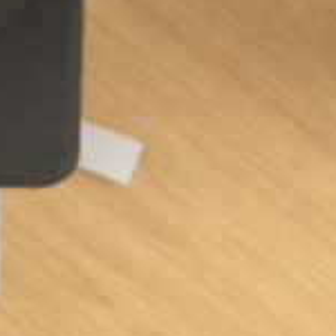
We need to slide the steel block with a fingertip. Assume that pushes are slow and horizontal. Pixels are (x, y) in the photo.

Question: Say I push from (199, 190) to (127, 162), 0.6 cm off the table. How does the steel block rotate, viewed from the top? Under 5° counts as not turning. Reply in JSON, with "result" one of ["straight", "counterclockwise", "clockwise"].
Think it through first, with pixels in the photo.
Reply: In the photo, it goes mostly left.
The center of mass is at (98, 150).
The push's line passes through the center of mass.
Pushing left, through the center of mass, slides it with almost no turn.
Answer: {"result": "straight"}
